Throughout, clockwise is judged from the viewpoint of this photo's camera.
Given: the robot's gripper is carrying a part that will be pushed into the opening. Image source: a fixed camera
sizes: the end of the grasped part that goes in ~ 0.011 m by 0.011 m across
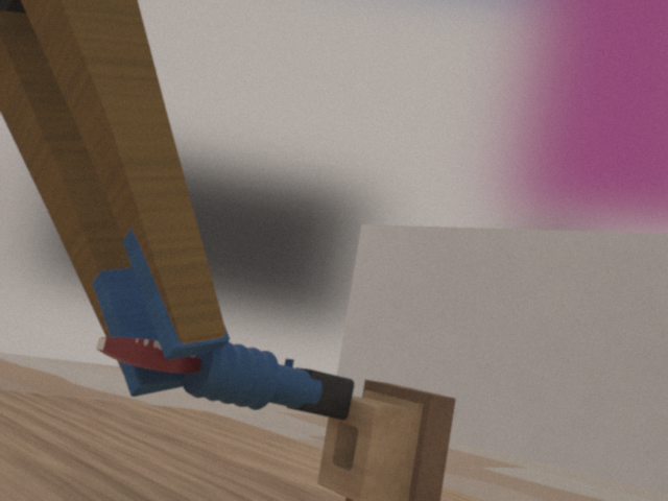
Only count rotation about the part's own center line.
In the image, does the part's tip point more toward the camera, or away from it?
away
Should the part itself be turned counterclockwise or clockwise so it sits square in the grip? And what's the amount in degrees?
counterclockwise, 29°
